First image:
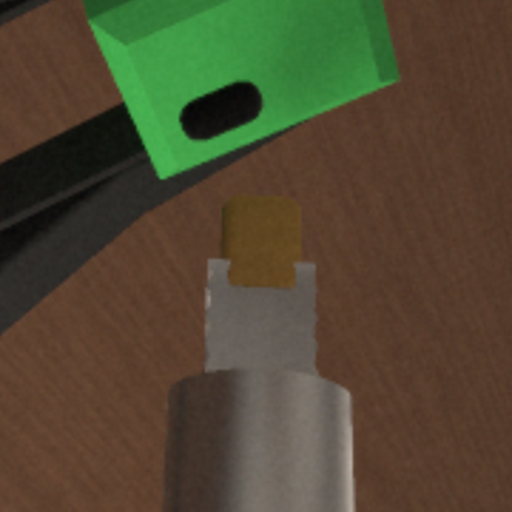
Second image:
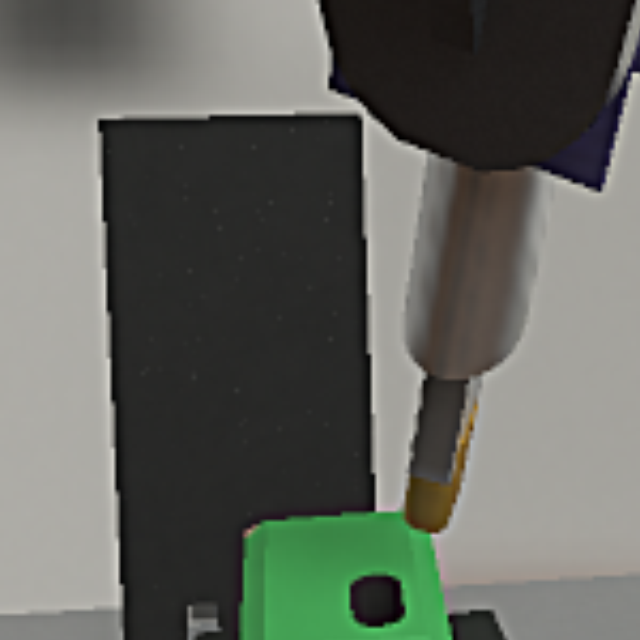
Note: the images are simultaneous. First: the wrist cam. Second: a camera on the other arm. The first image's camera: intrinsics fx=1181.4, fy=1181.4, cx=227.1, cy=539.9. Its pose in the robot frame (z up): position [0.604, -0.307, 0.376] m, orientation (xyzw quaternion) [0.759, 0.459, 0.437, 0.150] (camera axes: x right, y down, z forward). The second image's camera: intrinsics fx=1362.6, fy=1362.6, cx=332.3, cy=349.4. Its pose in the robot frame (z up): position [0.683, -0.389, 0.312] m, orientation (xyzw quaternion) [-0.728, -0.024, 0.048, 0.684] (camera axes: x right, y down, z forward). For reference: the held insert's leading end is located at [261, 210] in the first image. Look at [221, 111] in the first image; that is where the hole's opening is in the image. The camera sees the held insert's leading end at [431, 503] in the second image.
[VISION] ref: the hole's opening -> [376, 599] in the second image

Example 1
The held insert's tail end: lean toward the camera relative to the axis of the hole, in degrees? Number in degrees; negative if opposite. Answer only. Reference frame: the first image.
-8

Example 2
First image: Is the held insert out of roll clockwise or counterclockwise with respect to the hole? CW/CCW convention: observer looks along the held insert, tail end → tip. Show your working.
Across its tip, its midline runs from [222, 208] to [301, 211]
Matched to the hole, that would run from [223, 217] to [300, 202]
So it's rolled about 20° clockwise
=> clockwise

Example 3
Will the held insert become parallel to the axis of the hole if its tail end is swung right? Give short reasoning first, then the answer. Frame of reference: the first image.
Tip at [261, 210]
30 mm back along its center line: [258, 479]
If it were straight, that would be at [342, 428]
The difference has a component of 98.6 px left
At about 11.72 px/mm, that's 98.6 / 11.72 = 8.4 mm
Its tail end leans asin(8.4 / 30) = 16° that way, so its tip points right
=> yes

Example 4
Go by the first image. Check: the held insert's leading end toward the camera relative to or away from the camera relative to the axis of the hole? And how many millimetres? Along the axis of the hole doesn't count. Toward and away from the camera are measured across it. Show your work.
The first image: tip at [261, 210], hole at [221, 111]
The second image: tip at [431, 503], hole at [376, 599]
Let g be the gap along the axis, d the offset away from the first image's camera, and s the offset to the right in the first image
s ≈ 0.4 mm
In the first image it looks 9.9 mm out along the axis: 0.56 g + 0.83 d = 9.9
In the second image it looks 8.3 mm out along the axis: 0.83 g + 0.01 d + 0.56 s = 8.3
Solving: g = 9.7 mm, d = 5.4 mm
=> away, 5.4 mm
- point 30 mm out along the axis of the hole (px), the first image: [294, 309]
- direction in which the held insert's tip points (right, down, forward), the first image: [0.02, -0.91, 0.42]
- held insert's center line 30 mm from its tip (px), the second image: [482, 228]
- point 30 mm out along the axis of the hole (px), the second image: [356, 299]
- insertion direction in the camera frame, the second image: [0.07, 0.92, 0.40]
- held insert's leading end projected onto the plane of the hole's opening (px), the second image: [435, 593]
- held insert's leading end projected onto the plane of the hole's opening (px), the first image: [240, 153]
